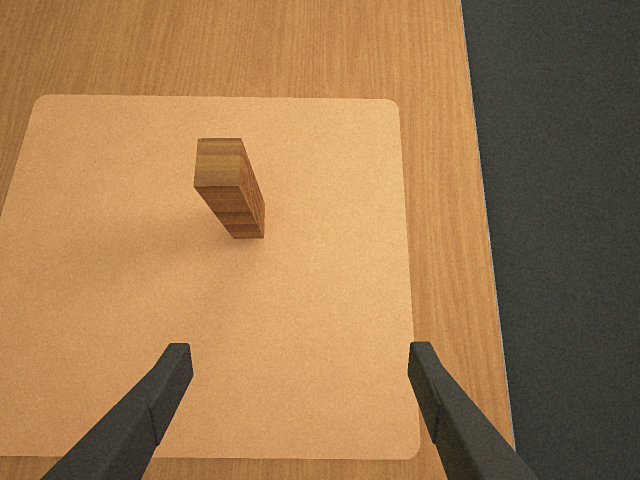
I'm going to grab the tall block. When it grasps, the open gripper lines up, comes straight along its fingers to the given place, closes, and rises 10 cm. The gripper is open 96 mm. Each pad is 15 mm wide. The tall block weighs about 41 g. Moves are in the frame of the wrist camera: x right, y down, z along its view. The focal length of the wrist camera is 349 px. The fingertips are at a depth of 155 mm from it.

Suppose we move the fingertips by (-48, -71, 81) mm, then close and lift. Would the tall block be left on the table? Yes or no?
No
